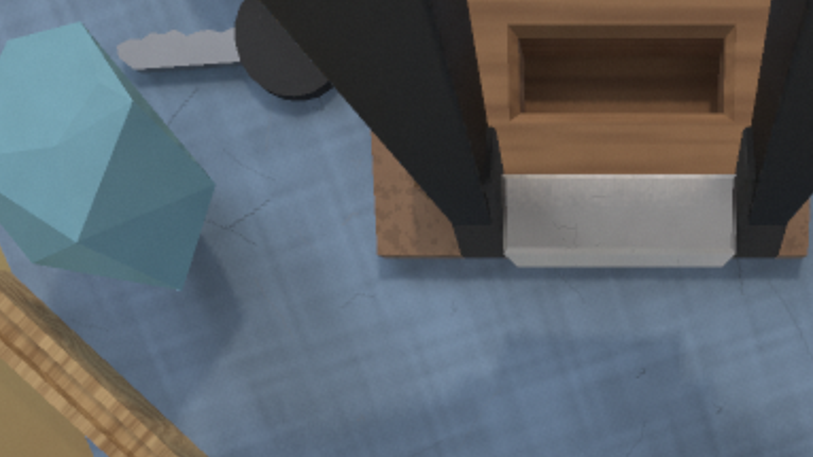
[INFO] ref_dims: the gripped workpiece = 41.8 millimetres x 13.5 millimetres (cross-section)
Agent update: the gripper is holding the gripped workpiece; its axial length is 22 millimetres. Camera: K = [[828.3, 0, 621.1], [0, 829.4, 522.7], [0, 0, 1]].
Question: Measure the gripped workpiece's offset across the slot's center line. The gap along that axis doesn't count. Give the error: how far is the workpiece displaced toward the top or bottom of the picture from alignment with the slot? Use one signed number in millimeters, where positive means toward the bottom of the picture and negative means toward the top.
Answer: +32.5 mm
